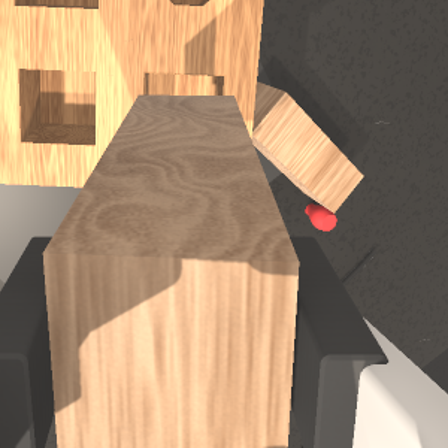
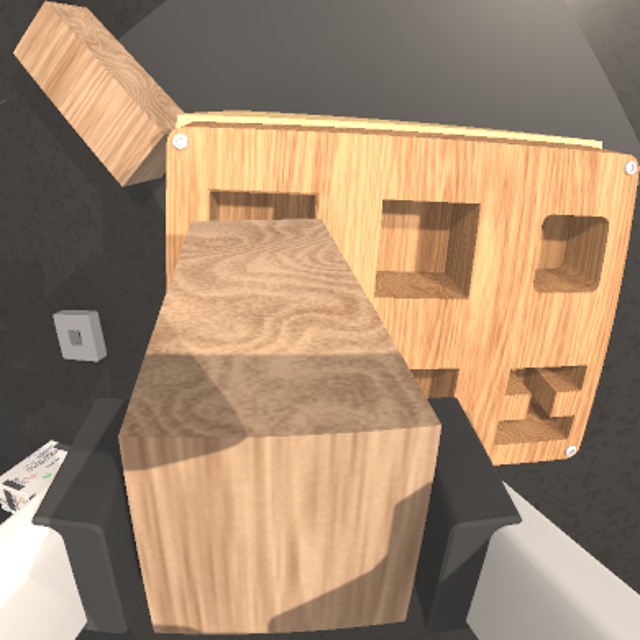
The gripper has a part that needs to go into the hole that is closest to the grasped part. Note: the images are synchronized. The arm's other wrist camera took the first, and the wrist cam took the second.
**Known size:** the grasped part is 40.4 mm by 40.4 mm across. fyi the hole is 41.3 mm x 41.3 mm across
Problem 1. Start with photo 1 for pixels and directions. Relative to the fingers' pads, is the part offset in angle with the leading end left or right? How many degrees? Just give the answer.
right, 3 degrees

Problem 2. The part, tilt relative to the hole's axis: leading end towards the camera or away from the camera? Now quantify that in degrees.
away, 1 degree

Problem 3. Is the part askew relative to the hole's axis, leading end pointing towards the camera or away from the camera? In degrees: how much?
away, 1 degree

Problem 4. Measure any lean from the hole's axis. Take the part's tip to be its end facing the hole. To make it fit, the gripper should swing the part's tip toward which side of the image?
Left

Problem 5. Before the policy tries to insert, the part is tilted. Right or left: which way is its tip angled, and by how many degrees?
Right, 3 degrees
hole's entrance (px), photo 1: (183, 113)
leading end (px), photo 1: (186, 140)
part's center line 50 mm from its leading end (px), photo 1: (182, 191)
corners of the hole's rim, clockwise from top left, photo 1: (145, 73), (224, 76), (219, 151), (143, 148)
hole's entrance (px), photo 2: (260, 245)
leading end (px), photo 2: (257, 281)
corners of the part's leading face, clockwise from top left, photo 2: (191, 221), (321, 218), (319, 337), (197, 340)
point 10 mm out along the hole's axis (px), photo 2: (260, 252)
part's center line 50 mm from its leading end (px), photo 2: (263, 349)
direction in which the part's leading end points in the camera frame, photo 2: [-0.04, -0.21, 0.98]
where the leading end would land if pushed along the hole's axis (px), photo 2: (260, 244)
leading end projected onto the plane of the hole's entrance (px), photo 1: (183, 113)

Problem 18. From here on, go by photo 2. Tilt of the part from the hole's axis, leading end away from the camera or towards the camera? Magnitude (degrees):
0 degrees
